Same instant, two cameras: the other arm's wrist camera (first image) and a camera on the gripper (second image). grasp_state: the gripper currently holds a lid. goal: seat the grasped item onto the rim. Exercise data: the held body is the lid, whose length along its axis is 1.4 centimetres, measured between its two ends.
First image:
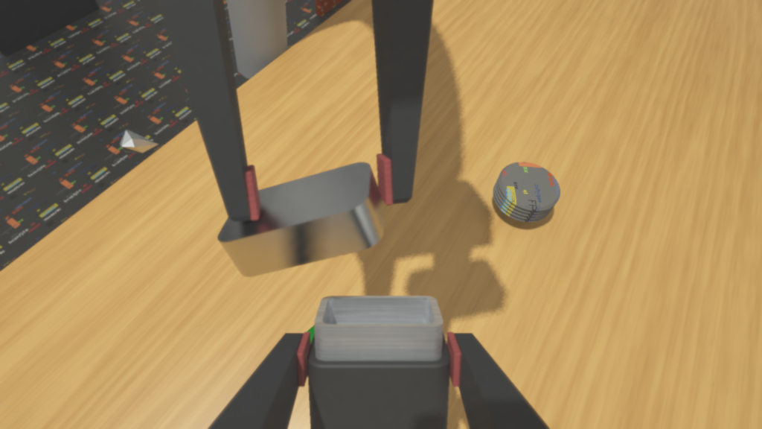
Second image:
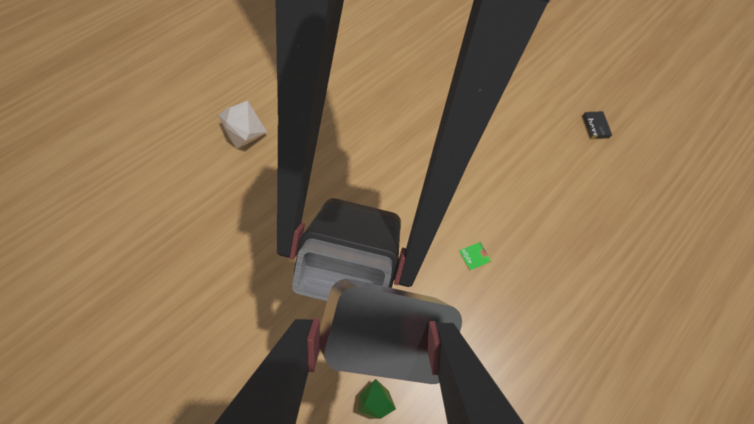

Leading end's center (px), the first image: (314, 235)
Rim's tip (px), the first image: (378, 309)
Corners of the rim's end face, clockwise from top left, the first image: (322, 295), (435, 295), (444, 326), (312, 326)
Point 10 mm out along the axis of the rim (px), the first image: (378, 282)
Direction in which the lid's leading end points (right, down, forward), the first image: [0.30, 0.79, 0.54]
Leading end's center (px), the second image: (383, 324)
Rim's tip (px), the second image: (340, 281)
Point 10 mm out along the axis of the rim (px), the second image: (337, 292)
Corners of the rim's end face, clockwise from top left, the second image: (299, 246), (392, 269), (380, 314), (290, 292)
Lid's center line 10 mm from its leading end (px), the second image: (392, 333)
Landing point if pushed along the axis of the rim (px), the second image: (387, 291)
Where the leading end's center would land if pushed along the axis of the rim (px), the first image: (317, 310)
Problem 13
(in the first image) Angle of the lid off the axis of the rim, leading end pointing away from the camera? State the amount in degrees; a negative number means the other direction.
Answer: 19
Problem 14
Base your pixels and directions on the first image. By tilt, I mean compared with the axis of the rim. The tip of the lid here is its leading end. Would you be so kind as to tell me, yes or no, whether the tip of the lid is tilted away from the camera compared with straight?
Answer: Yes
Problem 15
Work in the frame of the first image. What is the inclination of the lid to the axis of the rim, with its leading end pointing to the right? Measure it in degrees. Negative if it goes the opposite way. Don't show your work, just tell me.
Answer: 19
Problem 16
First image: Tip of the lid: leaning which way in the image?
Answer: Right
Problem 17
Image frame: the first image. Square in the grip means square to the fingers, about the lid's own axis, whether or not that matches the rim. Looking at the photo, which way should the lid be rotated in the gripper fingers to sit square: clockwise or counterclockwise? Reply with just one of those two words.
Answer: counterclockwise
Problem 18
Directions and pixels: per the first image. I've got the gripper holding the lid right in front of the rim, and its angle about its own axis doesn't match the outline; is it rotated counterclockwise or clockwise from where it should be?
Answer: It's rotated 4° clockwise from where it should be.
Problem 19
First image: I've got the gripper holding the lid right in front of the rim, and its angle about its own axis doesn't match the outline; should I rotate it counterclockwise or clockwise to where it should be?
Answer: Rotate it 4° counterclockwise.
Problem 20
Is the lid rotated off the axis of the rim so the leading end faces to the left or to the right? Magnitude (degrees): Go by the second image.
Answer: 18 deg left
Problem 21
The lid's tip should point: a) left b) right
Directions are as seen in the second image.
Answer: b
